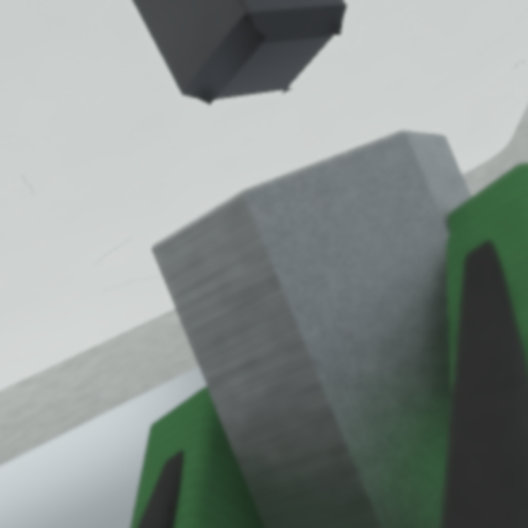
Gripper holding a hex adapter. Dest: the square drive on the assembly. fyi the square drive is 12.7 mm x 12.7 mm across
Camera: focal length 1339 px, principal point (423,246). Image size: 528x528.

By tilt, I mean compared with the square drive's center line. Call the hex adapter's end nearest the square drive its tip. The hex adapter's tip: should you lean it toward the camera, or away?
away

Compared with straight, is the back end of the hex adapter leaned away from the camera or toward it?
Away from the camera

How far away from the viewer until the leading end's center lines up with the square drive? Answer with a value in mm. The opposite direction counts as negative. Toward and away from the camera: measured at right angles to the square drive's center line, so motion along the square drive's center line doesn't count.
+3

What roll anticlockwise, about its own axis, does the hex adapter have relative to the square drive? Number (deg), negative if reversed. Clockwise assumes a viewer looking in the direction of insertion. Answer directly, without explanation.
+1

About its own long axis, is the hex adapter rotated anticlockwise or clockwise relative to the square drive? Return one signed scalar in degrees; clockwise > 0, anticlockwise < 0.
-1

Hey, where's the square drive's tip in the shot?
(274,68)

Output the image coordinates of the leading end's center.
(301,187)

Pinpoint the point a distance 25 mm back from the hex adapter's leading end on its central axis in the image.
(414,456)

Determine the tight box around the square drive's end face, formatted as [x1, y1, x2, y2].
[202, 29, 346, 107]

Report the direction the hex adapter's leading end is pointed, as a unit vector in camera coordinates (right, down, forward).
[-0.39, -0.92, 0.05]

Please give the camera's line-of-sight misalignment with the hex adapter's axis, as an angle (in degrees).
83°

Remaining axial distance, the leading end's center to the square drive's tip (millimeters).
12 mm

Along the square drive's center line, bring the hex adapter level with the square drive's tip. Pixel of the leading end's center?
(239,71)

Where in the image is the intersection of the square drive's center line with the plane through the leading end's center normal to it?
(336,181)
